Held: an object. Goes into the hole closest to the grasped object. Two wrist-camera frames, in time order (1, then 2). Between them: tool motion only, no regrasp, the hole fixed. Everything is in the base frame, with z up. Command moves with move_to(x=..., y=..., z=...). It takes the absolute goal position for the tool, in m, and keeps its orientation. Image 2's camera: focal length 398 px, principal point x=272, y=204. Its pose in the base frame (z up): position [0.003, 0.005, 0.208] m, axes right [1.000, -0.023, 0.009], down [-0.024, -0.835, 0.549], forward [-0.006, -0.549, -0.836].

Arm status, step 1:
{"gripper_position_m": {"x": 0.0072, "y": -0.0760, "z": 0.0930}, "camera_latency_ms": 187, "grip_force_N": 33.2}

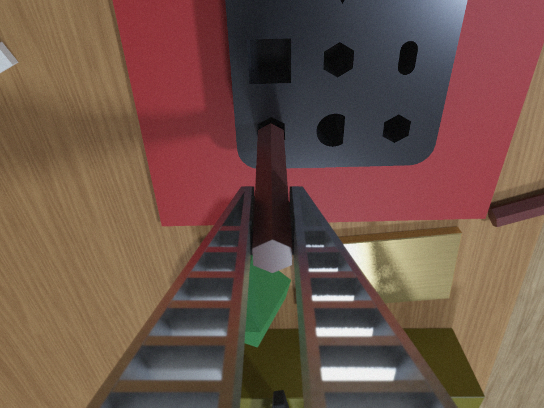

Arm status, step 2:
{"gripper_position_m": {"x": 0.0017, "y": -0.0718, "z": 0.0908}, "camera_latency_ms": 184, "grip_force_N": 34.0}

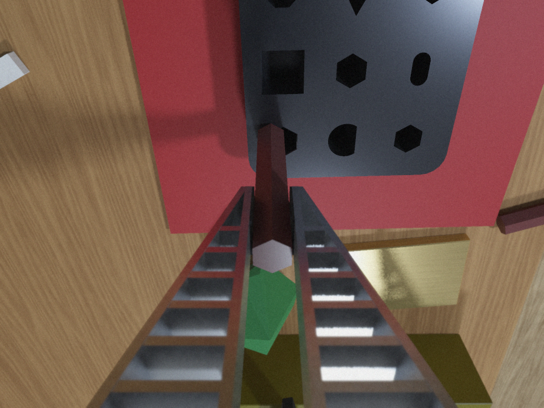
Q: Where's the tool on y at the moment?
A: -0.0718 m
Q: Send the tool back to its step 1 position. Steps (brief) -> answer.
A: Now at {"x": 0.0017, "y": -0.0718, "z": 0.0908}
Move by {"x": 0.0055, "y": -0.0042, "z": 0.0022}
x: 0.0017 + 0.0055 = 0.0072
y: -0.0718 - 0.0042 = -0.0760
z: 0.0908 + 0.0022 = 0.0930
Answer: move_to(x=0.0072, y=-0.0760, z=0.0930)
